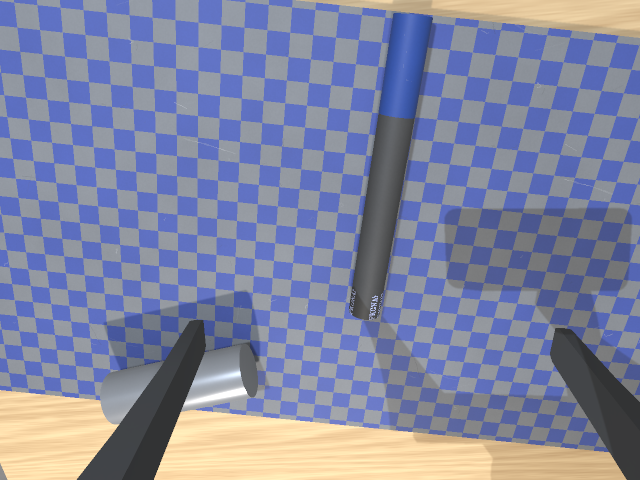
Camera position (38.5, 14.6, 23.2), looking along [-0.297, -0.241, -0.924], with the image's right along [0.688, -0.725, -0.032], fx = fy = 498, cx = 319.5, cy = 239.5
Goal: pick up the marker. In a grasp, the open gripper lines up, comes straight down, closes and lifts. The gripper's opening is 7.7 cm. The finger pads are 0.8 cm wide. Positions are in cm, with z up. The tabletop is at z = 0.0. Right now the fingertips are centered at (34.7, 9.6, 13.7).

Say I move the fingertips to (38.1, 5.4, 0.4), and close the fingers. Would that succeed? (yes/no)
no

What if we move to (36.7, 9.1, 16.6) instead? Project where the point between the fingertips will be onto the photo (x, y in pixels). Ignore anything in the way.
(502, 376)

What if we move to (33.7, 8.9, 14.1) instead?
(367, 390)

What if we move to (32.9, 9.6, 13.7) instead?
(321, 383)

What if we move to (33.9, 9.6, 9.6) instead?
(349, 275)
